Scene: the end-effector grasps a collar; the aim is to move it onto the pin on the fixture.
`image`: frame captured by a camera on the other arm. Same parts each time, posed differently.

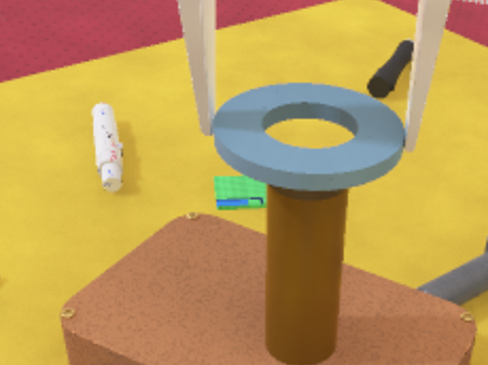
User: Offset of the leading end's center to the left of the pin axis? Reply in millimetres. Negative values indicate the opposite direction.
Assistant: 0.0
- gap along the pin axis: 11.4 mm

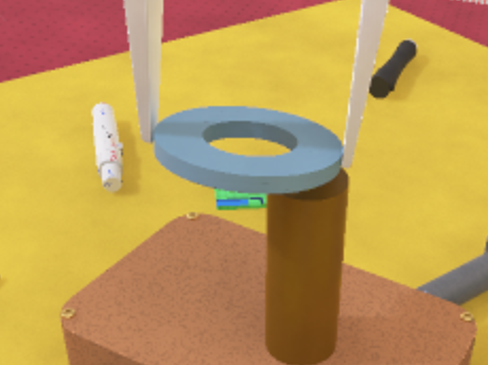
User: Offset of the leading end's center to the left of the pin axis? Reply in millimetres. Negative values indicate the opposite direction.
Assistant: +15.7
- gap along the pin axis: 4.9 mm

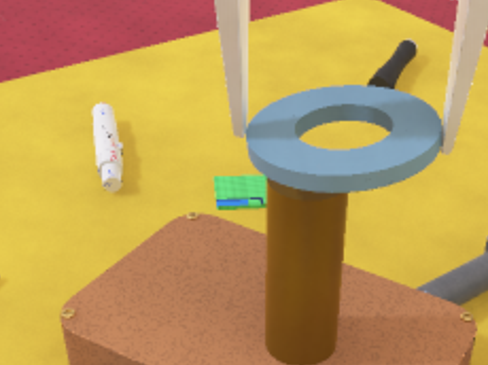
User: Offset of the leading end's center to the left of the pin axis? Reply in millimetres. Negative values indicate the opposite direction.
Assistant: -9.1
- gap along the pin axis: 14.3 mm

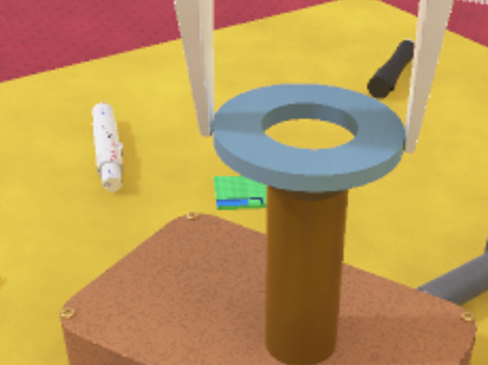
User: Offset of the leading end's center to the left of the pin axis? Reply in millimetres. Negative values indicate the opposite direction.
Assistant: 0.0
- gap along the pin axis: 11.8 mm

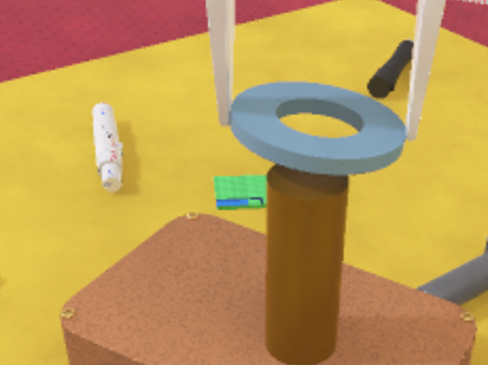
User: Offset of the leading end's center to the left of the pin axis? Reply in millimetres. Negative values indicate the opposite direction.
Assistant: -2.1
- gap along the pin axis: 5.0 mm

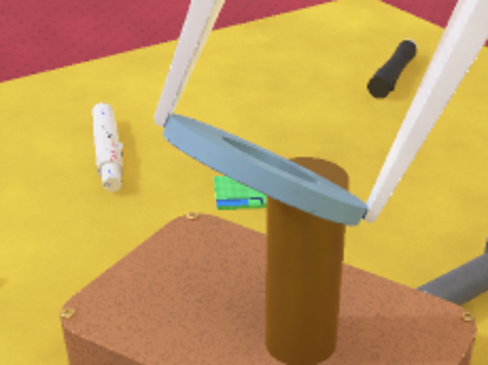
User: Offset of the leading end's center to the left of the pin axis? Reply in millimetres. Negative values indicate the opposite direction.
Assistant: +11.1
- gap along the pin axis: 14.6 mm

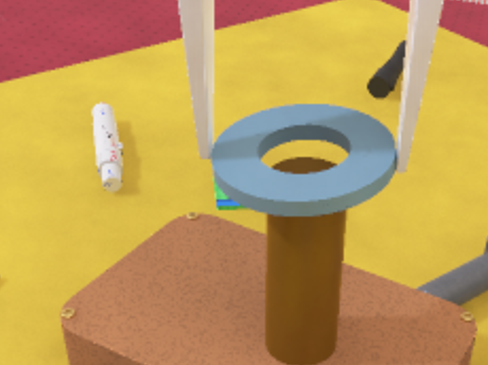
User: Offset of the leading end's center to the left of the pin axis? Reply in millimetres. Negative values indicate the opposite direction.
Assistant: +0.9
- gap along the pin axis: 2.9 mm

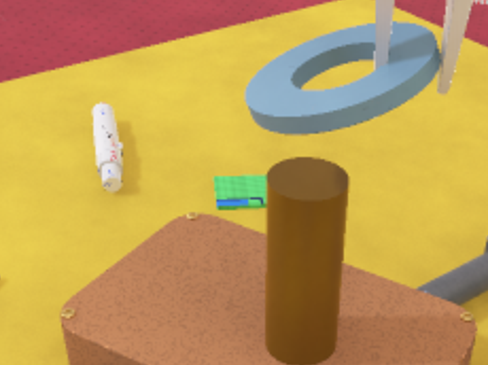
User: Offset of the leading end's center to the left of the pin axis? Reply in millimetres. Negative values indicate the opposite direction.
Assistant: -8.2
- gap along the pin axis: 28.5 mm
